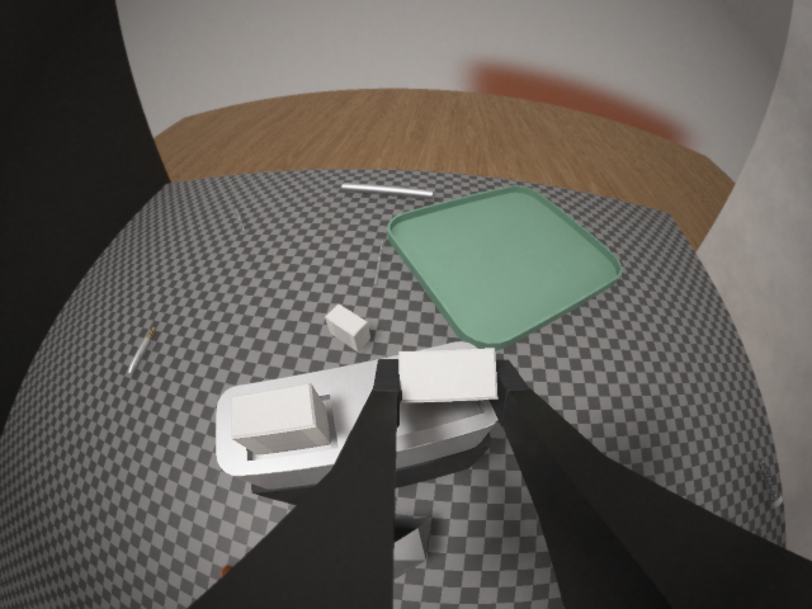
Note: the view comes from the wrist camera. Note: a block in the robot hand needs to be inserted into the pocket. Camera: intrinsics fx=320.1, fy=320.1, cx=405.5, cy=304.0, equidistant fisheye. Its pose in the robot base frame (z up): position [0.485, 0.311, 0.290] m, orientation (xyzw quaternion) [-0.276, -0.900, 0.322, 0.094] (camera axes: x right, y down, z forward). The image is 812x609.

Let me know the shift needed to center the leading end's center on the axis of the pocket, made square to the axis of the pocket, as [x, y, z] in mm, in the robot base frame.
[7.6, 1.6, 0.0]

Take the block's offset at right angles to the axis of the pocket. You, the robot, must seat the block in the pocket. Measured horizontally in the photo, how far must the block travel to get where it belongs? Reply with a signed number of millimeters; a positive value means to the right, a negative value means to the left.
-4.0 mm

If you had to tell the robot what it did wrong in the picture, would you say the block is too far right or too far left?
I'd say it's too far right.

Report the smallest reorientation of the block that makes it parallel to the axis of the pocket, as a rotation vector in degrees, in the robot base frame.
[15, -16, 0]

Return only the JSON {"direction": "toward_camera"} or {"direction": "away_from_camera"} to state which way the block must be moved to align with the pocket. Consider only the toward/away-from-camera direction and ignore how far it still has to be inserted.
{"direction": "toward_camera"}

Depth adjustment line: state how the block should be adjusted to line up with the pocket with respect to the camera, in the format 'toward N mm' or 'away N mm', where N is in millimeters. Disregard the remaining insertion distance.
toward 6.7 mm

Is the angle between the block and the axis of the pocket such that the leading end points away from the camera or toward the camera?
Away

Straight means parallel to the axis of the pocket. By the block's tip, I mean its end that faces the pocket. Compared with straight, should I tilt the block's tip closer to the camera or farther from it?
Closer to the camera.

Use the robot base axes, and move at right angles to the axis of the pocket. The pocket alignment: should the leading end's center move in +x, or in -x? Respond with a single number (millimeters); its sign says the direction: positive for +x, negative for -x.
7.6

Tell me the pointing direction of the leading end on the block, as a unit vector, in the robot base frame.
[-0.27, -0.26, -0.93]

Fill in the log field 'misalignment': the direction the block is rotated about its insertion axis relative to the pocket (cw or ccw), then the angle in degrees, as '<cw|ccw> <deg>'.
cw 14

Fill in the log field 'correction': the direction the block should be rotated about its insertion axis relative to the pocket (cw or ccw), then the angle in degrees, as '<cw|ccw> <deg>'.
ccw 14

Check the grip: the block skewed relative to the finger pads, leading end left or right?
Right

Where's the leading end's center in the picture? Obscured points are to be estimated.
(445, 380)

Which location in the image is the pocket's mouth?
(430, 399)

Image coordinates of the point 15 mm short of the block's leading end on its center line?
(447, 377)

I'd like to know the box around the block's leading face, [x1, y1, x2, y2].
[407, 360, 483, 400]

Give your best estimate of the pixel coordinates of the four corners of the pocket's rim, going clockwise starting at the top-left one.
(377, 384), (465, 363), (485, 412), (390, 437)

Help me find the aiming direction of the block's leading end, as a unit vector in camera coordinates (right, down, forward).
[0.08, 0.30, 0.95]

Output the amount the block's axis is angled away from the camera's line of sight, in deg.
5

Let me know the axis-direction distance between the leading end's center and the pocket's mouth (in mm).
3.7

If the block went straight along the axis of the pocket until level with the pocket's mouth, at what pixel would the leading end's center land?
(444, 385)

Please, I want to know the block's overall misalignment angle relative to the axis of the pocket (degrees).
22
